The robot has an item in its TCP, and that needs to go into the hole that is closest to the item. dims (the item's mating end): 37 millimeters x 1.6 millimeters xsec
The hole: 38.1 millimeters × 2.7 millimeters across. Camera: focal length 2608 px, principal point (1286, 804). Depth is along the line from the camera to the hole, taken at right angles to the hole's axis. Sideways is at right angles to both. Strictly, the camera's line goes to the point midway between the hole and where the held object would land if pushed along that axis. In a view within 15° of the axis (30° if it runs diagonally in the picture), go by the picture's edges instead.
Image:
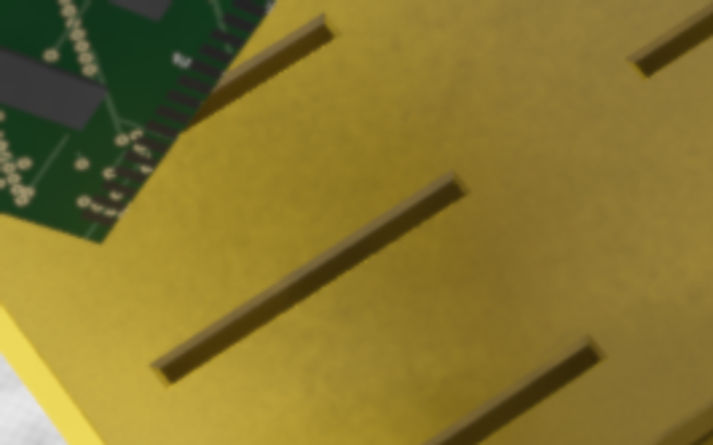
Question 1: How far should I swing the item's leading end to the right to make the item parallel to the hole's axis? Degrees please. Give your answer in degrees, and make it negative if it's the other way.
-32
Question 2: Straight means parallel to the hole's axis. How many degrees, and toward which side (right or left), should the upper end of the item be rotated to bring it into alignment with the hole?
32° to the right
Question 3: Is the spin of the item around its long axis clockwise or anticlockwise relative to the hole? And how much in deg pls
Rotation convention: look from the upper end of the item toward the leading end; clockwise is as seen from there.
Clockwise, 5 degrees
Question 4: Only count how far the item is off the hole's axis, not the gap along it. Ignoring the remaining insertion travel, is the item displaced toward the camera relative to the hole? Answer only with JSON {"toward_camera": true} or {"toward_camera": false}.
{"toward_camera": false}
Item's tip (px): (197, 105)
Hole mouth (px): (312, 277)
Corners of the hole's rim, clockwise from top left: (156, 365), (451, 176), (464, 192), (169, 382)
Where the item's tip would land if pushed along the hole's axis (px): (305, 267)
